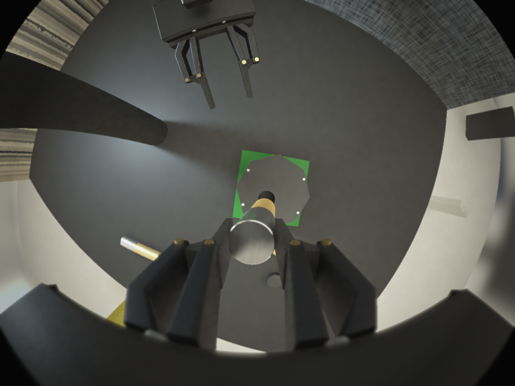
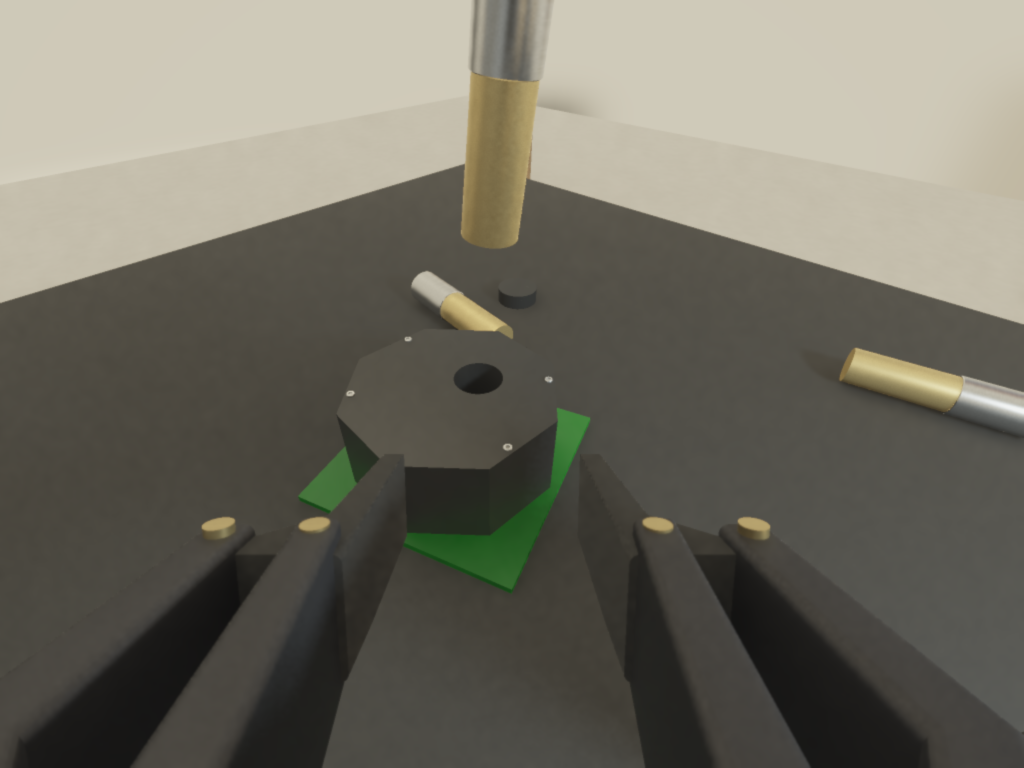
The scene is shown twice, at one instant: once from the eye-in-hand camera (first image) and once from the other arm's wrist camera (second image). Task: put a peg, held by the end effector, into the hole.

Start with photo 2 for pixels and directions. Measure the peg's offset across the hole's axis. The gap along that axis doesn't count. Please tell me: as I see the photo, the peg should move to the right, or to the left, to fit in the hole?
To the left
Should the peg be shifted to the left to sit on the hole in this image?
Yes
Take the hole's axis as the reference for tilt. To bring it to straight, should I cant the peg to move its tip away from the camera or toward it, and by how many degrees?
Tip toward the camera, 2.3°
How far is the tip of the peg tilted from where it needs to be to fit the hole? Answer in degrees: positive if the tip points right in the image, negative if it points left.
-5.6°
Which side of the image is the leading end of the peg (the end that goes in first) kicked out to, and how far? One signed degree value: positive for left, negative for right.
5.6°
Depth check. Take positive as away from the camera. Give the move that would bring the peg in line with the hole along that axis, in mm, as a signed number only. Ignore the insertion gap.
+2.0
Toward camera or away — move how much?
2.0 mm away from the camera.
